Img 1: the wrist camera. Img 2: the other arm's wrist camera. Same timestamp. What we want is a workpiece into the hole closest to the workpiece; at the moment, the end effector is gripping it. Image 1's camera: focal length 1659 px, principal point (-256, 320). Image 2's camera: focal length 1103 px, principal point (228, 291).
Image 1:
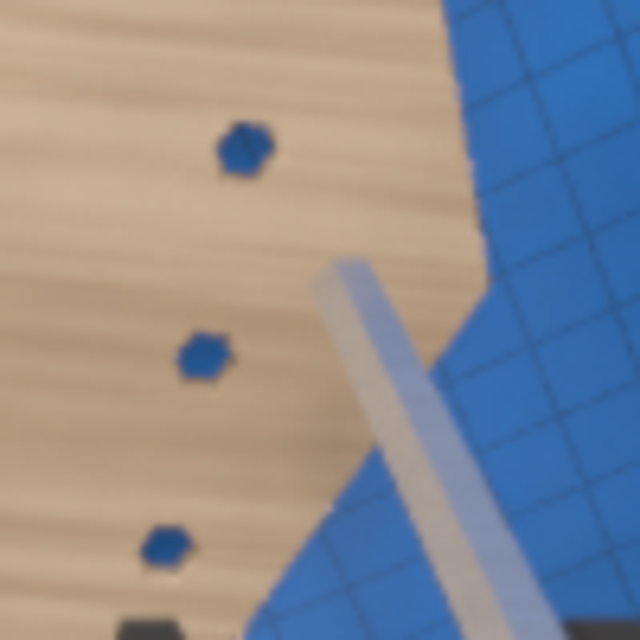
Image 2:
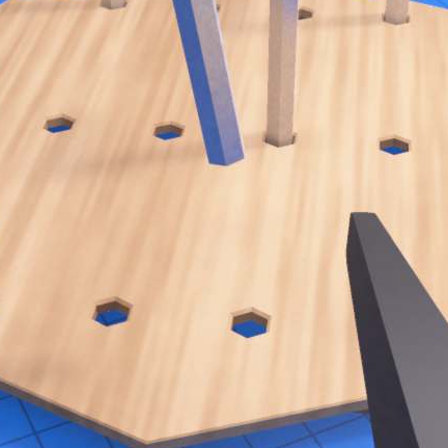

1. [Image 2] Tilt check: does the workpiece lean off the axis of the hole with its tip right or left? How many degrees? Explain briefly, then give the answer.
Tip at (227, 158)
20 mm back along its center line: (206, 57)
If it were straight, that would be at (227, 59)
The difference has a component of 21.2 px left
At about 5.78 px/mm, that's 21.2 / 5.78 = 3.7 mm
Its rear end leans asin(3.7 / 20) = 11° that way, so its tip points right
So: 11 degrees right
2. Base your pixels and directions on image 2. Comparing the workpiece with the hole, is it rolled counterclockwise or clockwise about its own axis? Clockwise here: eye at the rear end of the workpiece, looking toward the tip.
Counterclockwise
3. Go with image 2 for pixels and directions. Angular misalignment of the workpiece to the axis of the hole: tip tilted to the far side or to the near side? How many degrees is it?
4 degrees to the near side
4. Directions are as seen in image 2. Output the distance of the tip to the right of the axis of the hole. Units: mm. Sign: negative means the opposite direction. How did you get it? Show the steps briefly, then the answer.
Tip at (227, 158), hole at (249, 322)
Gap along the axis ≈ 39.6 mm
Pushed straight in, it lands at (227, 320)
Its miss has a component of 21.6 px left
Scale that way ≈ 4.84 px/mm
Offset = 21.6 / 4.84 = 4.5 mm
So: -4.5
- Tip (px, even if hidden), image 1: (343, 283)
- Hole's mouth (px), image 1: (248, 152)
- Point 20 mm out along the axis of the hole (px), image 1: (295, 194)
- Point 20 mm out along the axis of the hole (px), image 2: (250, 244)
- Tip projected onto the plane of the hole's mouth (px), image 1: (242, 185)
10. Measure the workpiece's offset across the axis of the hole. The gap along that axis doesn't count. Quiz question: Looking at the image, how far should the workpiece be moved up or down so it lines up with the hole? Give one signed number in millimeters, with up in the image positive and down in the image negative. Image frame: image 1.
+4.5 mm
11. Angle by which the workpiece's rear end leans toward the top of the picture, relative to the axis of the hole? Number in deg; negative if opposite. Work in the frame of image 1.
-11
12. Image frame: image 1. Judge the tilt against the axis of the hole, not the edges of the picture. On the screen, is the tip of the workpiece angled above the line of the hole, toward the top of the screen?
Yes
